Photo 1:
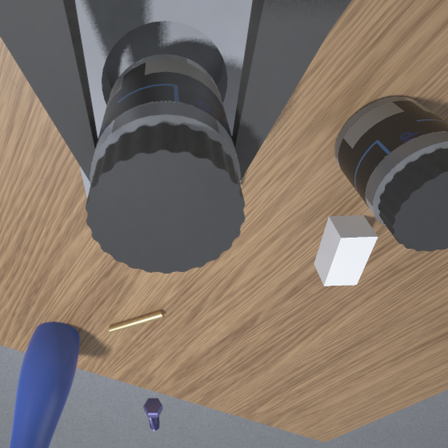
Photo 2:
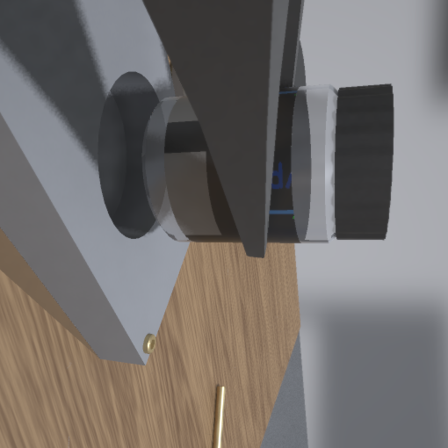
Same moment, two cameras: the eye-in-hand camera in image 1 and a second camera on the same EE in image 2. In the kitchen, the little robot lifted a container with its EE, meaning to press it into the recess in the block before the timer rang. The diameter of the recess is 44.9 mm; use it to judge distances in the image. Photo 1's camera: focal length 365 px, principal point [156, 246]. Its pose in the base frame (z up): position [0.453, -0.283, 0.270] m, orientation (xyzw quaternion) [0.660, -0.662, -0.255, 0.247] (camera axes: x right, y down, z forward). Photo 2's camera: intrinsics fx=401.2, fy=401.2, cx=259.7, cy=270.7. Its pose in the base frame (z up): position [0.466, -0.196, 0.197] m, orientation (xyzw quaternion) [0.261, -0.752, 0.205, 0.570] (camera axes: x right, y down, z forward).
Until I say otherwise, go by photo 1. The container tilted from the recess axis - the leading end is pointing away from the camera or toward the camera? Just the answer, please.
Away
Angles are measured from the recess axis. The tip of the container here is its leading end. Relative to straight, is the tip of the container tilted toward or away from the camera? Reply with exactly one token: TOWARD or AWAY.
AWAY
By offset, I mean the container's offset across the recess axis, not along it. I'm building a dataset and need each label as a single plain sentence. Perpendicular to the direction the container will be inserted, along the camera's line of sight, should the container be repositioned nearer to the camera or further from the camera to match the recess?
It should be repositioned nearer to the camera.
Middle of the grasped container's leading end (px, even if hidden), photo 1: [164, 113]
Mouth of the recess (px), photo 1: [164, 89]
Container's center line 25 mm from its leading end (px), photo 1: [164, 149]
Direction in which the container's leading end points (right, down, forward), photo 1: [0.01, -0.70, 0.71]
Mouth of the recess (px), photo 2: [139, 159]
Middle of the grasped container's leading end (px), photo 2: [174, 172]
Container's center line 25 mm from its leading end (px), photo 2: [258, 169]
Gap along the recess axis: 9.3 mm
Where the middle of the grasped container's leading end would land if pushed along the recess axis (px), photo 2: [143, 170]
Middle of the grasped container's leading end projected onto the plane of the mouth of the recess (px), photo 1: [164, 98]
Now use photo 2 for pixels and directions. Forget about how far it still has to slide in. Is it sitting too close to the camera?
No
